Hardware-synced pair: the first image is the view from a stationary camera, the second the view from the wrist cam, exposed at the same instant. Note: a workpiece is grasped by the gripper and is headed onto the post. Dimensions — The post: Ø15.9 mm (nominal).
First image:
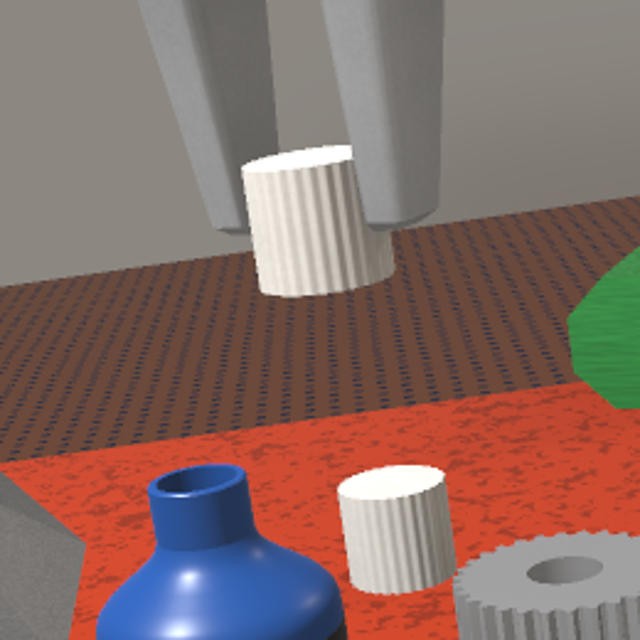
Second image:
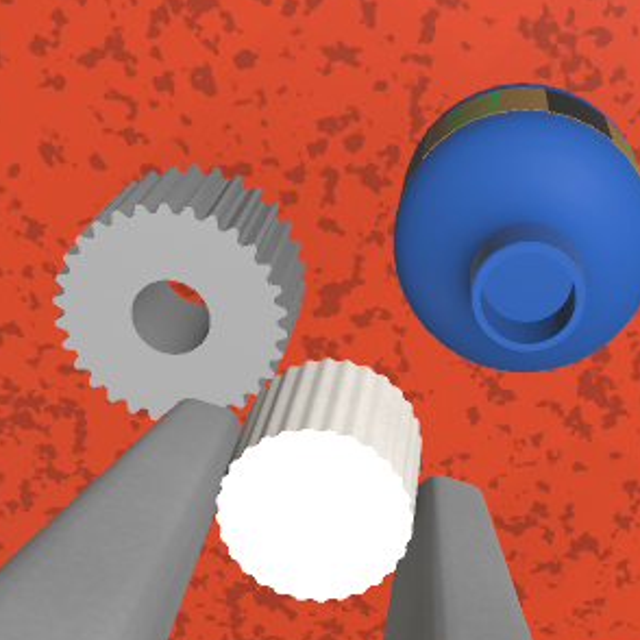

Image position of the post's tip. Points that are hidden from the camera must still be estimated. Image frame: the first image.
x=196, y=479
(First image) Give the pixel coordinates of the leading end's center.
x=327, y=279
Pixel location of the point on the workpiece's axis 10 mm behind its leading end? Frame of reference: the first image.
x=318, y=216
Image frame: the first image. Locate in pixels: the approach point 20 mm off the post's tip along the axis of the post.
x=176, y=356
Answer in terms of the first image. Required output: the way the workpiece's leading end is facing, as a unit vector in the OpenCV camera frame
[0.14, 0.96, 0.23]
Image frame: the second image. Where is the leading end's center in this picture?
x=333, y=440
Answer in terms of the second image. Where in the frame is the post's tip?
x=528, y=299
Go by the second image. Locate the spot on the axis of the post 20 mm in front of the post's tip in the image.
x=531, y=354
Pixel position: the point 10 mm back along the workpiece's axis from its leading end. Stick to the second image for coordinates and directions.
x=324, y=478
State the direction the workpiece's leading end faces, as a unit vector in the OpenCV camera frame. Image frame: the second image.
[0.01, -0.47, 0.89]
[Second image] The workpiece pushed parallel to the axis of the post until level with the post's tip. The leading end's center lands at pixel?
x=355, y=352
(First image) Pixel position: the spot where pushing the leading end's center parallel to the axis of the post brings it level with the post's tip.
x=353, y=454
